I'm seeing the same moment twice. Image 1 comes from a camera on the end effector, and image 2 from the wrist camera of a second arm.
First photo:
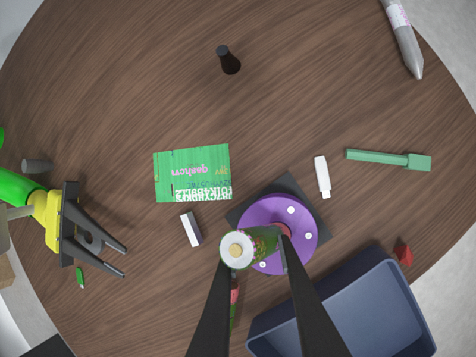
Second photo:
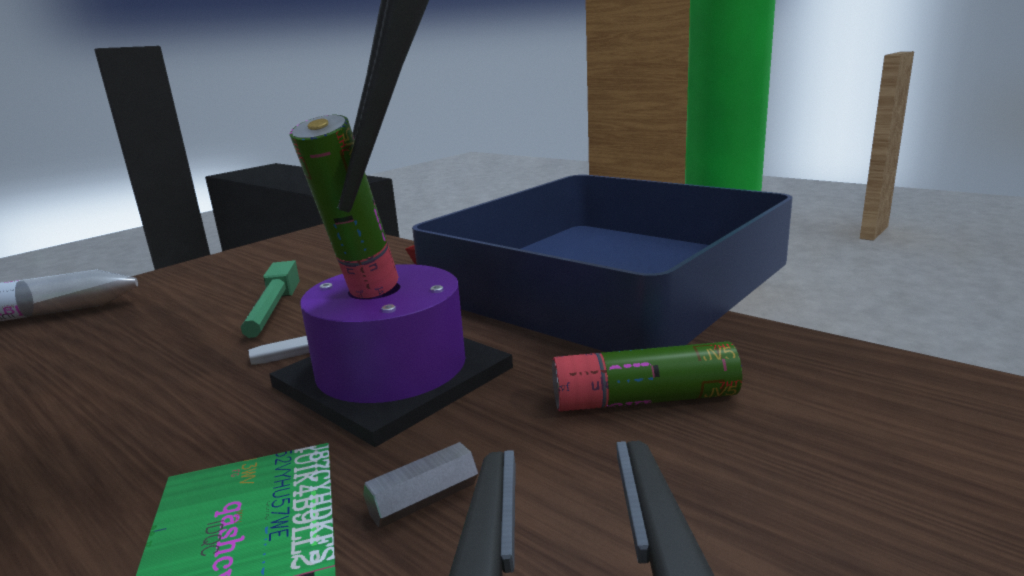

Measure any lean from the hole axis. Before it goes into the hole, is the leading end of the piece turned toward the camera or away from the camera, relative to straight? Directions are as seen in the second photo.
away

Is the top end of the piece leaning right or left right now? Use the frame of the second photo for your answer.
Left

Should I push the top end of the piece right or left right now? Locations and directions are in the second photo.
Right

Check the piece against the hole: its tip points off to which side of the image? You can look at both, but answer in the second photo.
Right
